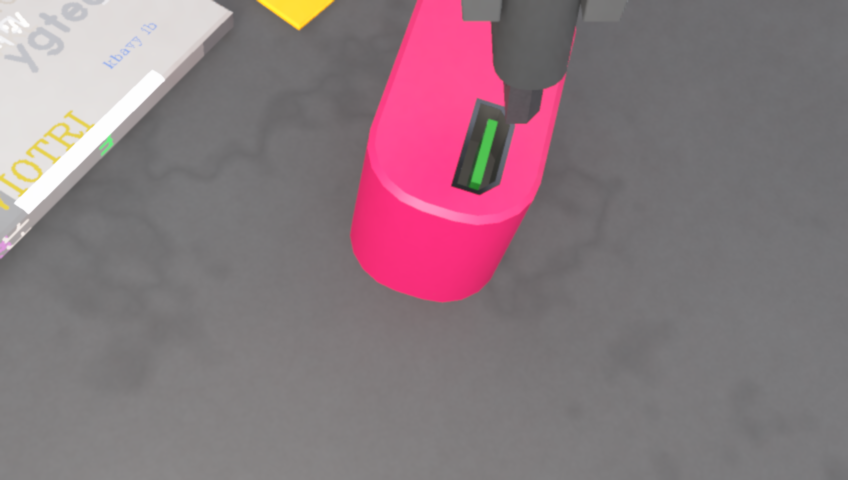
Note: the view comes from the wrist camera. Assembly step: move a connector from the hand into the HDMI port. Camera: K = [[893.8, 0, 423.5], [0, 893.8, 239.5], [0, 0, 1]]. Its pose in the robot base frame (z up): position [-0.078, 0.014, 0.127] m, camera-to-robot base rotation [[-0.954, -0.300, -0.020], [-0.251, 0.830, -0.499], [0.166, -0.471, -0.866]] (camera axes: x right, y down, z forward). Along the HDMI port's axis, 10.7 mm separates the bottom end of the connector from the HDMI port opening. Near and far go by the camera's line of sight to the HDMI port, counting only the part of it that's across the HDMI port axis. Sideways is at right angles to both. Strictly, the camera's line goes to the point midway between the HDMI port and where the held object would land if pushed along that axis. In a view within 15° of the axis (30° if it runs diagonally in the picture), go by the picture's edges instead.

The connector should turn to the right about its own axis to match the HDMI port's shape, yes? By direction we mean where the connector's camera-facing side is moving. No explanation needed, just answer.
No
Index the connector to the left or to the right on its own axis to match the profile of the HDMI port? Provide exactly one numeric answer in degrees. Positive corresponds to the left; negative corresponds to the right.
15
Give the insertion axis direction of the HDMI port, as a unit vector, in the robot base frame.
[0.00, 0.00, -1.00]
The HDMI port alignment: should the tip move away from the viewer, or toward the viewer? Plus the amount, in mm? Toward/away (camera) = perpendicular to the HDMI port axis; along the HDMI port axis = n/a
3.9 mm toward
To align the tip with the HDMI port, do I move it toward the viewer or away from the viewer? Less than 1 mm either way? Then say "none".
Toward
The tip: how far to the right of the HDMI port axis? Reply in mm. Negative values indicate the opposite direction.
0.9
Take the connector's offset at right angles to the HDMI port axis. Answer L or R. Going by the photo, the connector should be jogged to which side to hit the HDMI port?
L
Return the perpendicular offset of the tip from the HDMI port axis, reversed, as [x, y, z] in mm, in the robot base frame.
[1.3, 3.8, 0.0]
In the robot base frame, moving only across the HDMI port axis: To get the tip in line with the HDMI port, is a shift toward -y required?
No
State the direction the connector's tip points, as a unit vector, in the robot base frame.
[-0.17, -0.01, -0.99]
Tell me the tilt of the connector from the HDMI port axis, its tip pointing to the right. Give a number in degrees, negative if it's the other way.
10
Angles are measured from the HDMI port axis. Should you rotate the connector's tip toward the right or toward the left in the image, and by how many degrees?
Toward the left, 10°
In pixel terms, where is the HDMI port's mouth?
(486, 147)
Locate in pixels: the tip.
(520, 82)
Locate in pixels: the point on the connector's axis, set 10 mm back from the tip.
(527, 28)
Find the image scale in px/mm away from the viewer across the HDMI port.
5.8
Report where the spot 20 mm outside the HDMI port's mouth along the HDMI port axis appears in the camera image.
(523, 54)
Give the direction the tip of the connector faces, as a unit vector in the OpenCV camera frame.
[0.00, 0.51, 0.86]
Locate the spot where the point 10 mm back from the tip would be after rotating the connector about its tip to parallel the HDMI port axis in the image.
(541, 31)
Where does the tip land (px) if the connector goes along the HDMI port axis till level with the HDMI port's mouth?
(500, 129)
